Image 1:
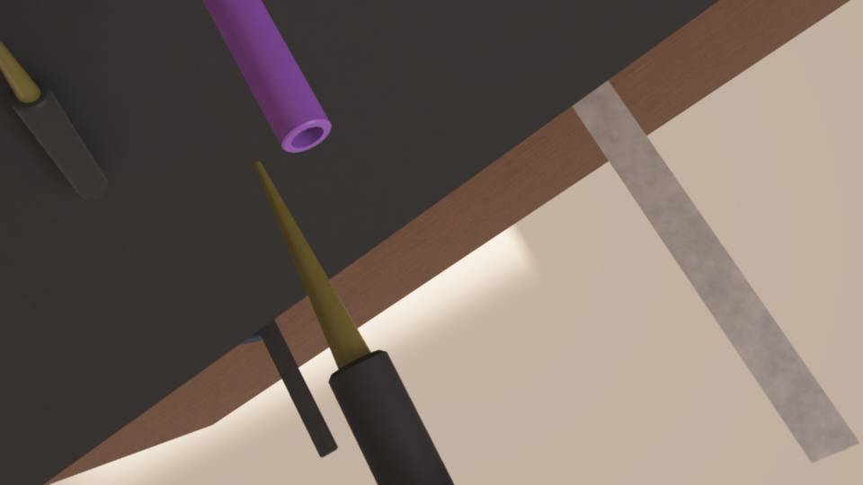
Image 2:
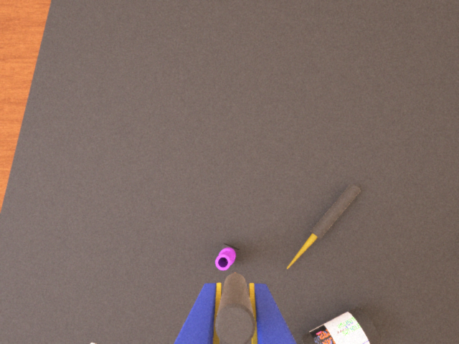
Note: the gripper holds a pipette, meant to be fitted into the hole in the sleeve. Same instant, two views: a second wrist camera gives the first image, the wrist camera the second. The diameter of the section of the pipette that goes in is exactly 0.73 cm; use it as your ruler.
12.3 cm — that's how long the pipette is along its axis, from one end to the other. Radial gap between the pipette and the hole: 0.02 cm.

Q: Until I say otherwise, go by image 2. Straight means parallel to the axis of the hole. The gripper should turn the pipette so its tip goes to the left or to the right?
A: So the tip goes to the right.
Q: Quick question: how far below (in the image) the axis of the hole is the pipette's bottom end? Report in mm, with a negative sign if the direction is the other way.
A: 7.8
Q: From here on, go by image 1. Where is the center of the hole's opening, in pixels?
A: [307, 137]
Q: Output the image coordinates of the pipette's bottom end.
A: [257, 163]
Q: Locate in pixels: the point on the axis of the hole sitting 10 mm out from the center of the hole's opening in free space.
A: [328, 174]
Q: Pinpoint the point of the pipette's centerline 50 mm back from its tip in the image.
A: [360, 372]
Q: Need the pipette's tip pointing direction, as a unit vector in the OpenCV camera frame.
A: [-0.47, -0.86, 0.21]
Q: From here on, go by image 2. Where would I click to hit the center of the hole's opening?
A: [223, 262]
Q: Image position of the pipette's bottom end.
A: [235, 273]
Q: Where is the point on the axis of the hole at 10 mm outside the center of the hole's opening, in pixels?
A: [222, 263]
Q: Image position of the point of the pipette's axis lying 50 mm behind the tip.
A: [235, 285]
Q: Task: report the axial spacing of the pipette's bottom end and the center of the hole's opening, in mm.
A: 1.0 mm
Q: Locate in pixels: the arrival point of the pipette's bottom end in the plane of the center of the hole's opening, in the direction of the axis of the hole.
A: [235, 273]
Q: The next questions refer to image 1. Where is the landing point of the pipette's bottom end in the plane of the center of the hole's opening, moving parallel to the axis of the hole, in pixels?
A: [255, 159]
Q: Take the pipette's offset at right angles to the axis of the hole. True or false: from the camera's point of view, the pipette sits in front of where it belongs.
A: True
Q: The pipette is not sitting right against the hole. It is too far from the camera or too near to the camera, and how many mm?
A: Too near to the camera, by 1.8 mm.
